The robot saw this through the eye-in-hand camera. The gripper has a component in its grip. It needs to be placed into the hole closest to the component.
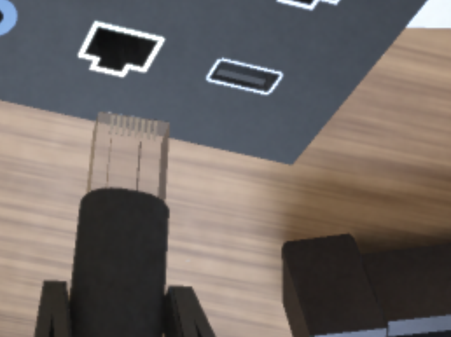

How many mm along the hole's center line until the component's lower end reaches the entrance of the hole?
19 mm
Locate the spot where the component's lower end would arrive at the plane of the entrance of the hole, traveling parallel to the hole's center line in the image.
(117, 53)
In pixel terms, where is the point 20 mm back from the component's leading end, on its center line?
(121, 234)
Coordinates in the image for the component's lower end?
(130, 125)
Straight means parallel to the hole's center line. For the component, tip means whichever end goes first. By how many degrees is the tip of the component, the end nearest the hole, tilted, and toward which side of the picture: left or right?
13° to the right
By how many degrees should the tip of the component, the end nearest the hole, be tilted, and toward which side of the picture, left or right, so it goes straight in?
13° to the left
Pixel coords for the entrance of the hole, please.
(120, 47)
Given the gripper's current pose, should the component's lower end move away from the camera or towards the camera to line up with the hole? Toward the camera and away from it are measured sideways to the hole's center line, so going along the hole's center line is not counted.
Towards
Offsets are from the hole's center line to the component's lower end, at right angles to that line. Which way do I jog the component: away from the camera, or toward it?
toward
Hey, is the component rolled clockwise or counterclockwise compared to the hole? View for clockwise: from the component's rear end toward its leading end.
Counterclockwise
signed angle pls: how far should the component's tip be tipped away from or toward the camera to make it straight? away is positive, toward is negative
+12°
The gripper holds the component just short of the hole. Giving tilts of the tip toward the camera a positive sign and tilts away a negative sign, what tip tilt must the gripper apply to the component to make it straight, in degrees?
-12°
